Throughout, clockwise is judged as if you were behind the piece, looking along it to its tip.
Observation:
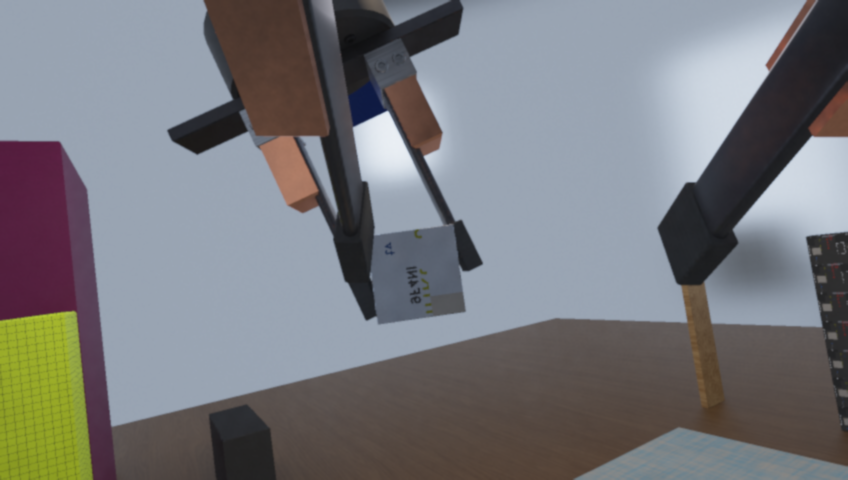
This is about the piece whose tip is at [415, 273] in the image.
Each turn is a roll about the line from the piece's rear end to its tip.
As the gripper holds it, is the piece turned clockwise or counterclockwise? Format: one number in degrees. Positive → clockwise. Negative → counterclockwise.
-18
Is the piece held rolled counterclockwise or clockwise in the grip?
counterclockwise
